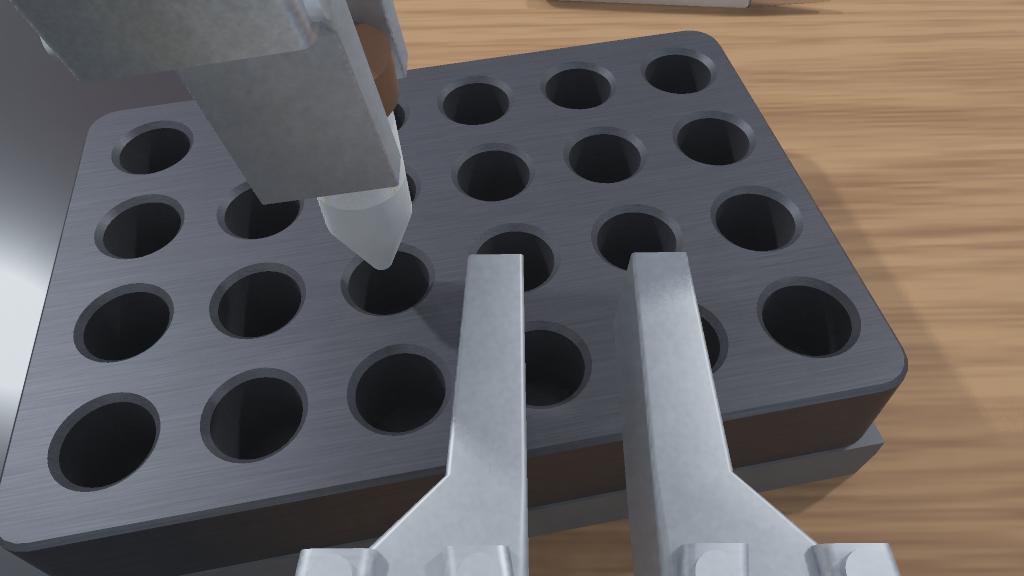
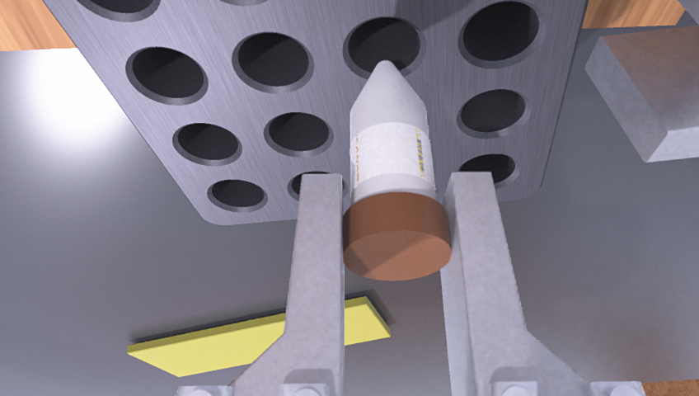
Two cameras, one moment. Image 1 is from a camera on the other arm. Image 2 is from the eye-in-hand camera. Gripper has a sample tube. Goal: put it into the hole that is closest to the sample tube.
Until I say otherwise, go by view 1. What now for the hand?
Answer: It's lined up and straight, so guide it straight in.
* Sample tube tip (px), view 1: (382, 262)
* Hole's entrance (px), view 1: (387, 277)
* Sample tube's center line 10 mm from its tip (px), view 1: (373, 229)
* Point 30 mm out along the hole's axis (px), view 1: (359, 173)
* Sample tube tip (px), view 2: (385, 67)
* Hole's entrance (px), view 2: (384, 51)
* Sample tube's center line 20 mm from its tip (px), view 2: (389, 134)
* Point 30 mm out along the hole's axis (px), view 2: (390, 151)
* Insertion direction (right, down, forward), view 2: [-0.01, -0.83, 0.55]
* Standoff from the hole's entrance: 5.2 mm
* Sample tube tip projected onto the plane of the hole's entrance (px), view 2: (384, 52)
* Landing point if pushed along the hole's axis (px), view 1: (386, 277)
